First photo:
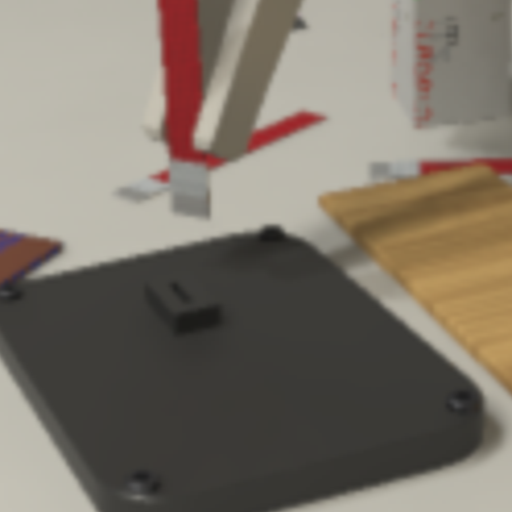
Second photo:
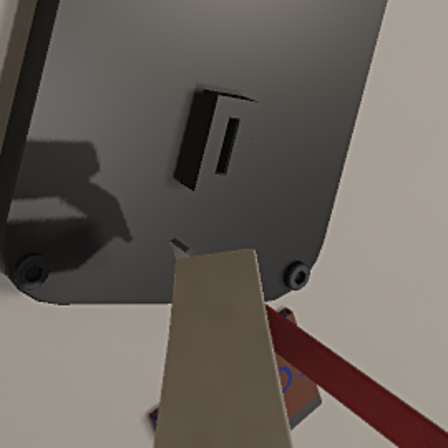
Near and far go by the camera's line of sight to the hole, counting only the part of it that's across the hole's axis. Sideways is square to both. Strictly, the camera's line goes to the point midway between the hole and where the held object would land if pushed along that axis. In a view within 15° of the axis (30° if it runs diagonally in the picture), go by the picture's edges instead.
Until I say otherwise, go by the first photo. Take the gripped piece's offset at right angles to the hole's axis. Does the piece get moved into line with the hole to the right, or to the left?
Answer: left

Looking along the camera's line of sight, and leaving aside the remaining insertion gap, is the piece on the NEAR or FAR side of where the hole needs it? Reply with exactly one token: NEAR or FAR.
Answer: FAR

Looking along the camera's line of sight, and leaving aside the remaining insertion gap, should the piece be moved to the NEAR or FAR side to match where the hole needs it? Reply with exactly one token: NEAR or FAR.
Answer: NEAR

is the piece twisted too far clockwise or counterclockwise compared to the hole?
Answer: counterclockwise

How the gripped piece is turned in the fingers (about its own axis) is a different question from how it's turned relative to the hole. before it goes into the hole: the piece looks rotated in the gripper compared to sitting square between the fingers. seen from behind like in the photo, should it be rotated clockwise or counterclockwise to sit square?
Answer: clockwise

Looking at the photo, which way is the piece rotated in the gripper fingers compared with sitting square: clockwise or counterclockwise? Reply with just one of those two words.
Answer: counterclockwise

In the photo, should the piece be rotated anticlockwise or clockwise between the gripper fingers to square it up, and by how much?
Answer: It should be rotated 8° clockwise between the fingers.
